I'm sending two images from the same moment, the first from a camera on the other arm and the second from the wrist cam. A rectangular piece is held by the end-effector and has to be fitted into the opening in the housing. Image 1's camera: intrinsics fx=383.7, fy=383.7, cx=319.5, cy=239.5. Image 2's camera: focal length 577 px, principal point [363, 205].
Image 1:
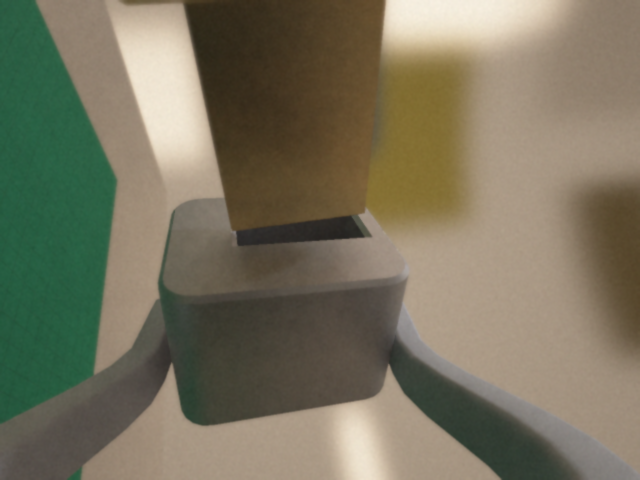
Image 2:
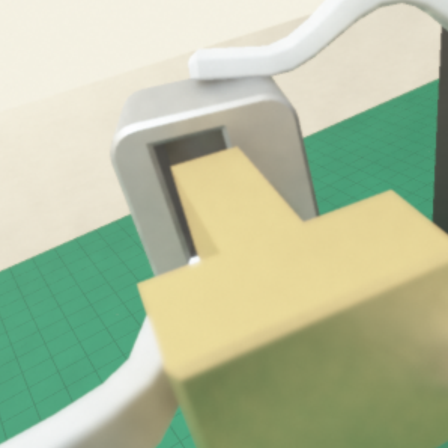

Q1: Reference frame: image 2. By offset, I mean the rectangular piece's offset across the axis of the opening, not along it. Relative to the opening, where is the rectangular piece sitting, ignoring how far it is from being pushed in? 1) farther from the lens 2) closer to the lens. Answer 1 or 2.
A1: 1
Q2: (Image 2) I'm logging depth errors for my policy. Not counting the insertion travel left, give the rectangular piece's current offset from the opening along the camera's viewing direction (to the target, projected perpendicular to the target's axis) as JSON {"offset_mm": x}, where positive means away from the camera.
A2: {"offset_mm": 1.0}
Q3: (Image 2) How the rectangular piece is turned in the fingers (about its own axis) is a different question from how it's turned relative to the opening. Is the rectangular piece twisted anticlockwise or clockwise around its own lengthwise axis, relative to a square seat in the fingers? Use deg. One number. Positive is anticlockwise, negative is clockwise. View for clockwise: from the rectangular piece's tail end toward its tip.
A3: 7.8
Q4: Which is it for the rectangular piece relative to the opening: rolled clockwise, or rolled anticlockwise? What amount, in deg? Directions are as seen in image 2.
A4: 1.3° clockwise
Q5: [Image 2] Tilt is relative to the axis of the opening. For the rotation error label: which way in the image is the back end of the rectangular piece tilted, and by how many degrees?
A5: Right, 11.8°
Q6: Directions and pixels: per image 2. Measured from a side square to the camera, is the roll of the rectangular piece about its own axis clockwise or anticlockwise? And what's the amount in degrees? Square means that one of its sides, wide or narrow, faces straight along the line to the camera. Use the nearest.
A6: 14.8° clockwise
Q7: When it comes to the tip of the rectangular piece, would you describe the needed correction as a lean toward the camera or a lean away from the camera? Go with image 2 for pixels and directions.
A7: Away
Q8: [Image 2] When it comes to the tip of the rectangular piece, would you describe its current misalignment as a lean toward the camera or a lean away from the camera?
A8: Toward
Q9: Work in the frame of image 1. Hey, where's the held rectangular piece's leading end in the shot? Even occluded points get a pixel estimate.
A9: [295, 206]
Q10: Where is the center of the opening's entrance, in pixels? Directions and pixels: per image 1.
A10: [298, 222]
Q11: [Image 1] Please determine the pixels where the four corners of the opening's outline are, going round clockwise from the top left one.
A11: [234, 211], [347, 206], [366, 235], [237, 243]
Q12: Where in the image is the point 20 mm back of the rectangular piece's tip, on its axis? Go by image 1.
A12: [289, 113]
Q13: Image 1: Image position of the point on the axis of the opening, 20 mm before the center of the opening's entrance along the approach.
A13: [302, 130]
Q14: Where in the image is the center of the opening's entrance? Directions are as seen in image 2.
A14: [206, 198]
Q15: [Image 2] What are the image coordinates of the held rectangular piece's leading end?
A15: [218, 210]
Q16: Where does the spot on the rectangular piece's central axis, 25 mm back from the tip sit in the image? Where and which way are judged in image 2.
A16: [259, 274]
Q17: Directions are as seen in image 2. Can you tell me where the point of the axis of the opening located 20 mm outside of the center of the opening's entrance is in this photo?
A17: [211, 240]
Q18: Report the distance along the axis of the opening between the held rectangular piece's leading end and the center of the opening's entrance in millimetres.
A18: 5.0 mm
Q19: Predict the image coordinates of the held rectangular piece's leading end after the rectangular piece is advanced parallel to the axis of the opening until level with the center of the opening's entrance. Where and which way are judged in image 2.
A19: [216, 200]
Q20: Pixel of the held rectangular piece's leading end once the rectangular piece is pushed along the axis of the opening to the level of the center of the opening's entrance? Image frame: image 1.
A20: [294, 227]
